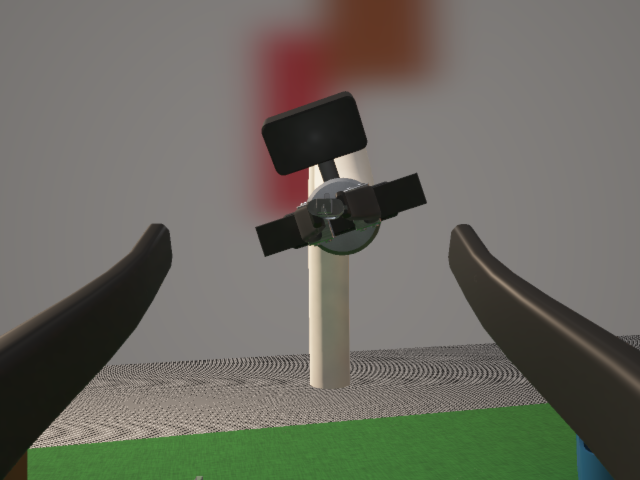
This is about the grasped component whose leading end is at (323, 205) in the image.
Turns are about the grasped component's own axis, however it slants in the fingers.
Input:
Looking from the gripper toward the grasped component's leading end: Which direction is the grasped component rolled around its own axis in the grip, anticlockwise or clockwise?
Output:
anticlockwise

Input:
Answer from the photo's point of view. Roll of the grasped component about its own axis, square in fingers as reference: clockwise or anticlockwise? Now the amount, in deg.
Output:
17° clockwise
